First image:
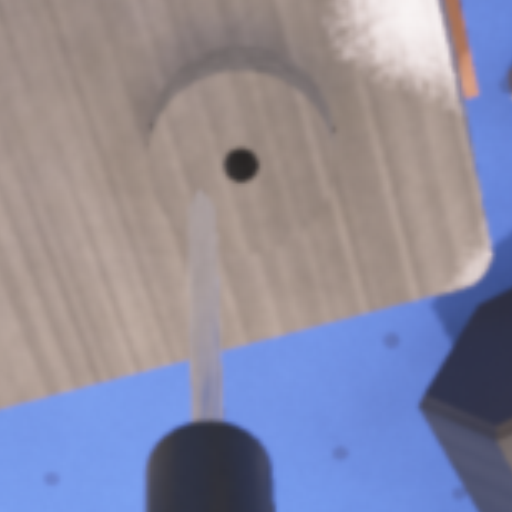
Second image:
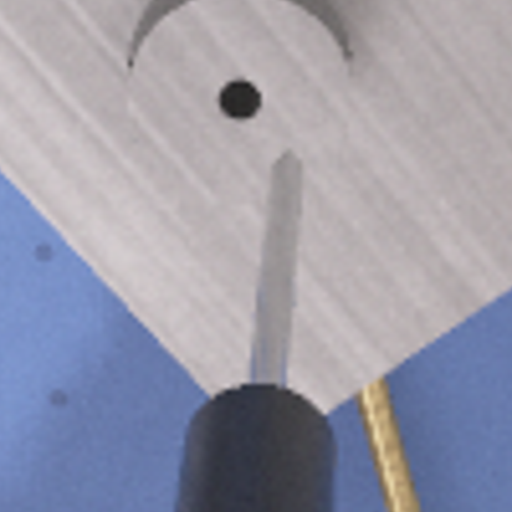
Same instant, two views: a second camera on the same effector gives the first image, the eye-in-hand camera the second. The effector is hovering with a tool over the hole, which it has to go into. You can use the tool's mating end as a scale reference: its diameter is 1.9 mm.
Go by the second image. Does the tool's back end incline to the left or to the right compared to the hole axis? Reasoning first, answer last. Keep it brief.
Leading end at [289, 150]
30 mm back along its center line: [262, 422]
If it were straight, that would be at [297, 443]
The difference has a component of 34.6 px to the left
At about 21.24 px/mm, that's 34.6 / 21.24 = 1.6 mm
Its back end leans asin(1.6 / 30) = 3° that way, so its leading end points to the right
So: left
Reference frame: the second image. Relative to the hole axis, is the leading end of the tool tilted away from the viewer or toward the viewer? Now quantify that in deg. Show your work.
Leading end at [289, 150]
30 mm back along its center line: [262, 422]
If it were straight, that would be at [297, 443]
The difference has a component of 21.0 px toward the viewer
At about 18.29 px/mm, that's 21.0 / 18.29 = 1.1 mm
Its back end leans asin(1.1 / 30) = 2° that way, so its leading end points away from the viewer
So: away, 2 deg
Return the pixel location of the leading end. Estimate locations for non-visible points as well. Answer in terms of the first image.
[201, 190]
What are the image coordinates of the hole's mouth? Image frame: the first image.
[241, 165]
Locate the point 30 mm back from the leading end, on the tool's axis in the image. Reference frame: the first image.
[208, 447]
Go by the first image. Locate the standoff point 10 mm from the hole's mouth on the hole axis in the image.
[239, 229]
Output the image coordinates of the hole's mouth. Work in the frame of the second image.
[239, 100]
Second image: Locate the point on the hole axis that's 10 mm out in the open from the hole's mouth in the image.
[239, 181]
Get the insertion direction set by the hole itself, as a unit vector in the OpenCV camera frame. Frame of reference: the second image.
[0.00, -0.69, 0.73]
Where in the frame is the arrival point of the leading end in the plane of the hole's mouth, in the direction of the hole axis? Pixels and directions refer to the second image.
[287, 99]
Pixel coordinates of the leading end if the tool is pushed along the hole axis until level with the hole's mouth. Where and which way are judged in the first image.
[203, 151]
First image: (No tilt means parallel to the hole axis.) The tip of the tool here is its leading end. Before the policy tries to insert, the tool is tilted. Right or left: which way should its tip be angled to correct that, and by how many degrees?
Right, 2 degrees
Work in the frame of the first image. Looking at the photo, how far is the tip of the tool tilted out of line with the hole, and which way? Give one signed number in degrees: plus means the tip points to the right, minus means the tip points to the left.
-2°
